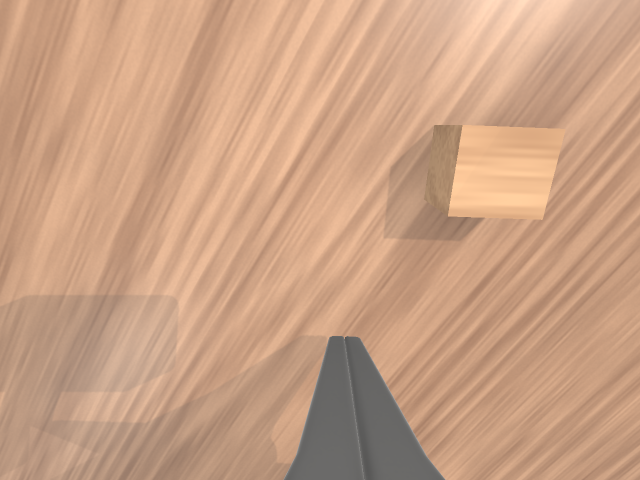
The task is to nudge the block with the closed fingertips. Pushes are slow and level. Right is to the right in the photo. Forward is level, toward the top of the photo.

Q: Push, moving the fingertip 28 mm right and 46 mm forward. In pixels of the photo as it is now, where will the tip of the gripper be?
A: [457, 189]

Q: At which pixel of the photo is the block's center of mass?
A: [484, 169]

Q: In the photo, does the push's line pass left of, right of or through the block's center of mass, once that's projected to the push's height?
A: Left of it

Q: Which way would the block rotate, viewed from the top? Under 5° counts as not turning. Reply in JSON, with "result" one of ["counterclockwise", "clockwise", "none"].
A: {"result": "clockwise"}
